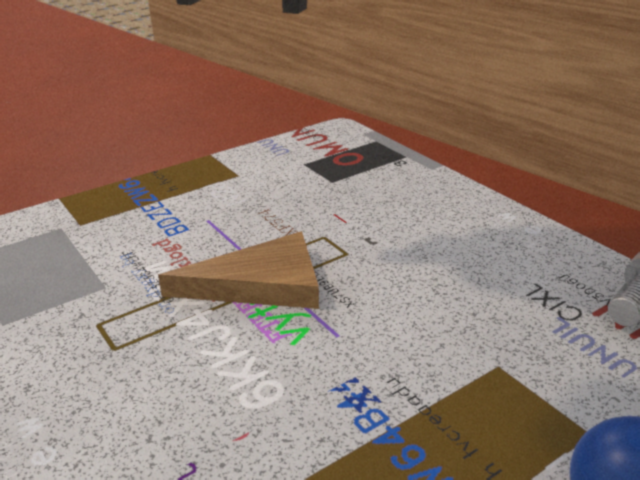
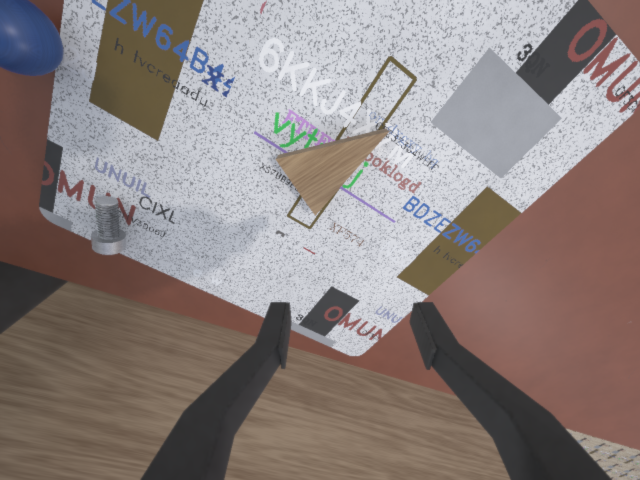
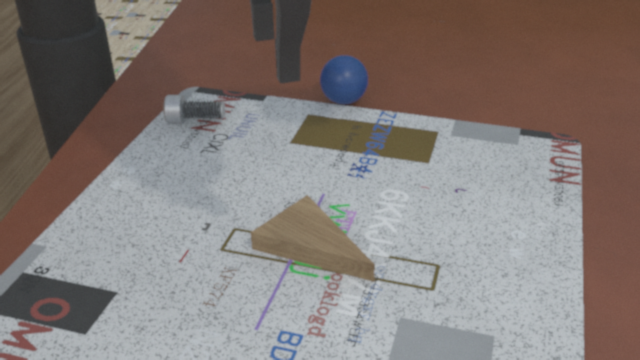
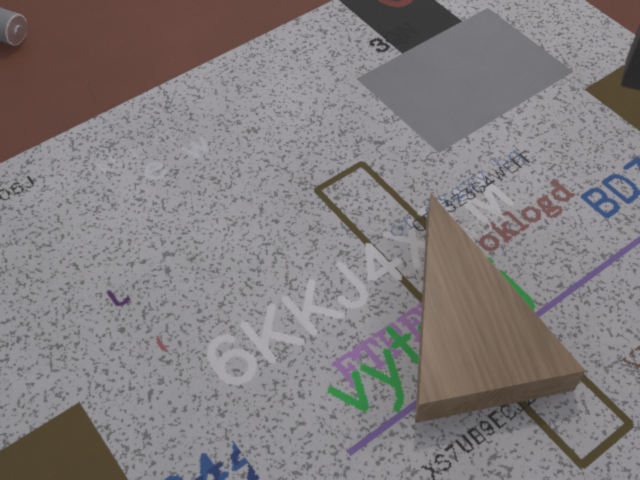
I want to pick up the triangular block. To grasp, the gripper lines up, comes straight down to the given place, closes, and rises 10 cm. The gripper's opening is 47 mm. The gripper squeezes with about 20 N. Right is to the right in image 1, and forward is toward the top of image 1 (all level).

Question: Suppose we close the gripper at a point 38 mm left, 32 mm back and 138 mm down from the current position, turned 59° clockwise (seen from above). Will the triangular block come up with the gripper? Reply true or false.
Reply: true
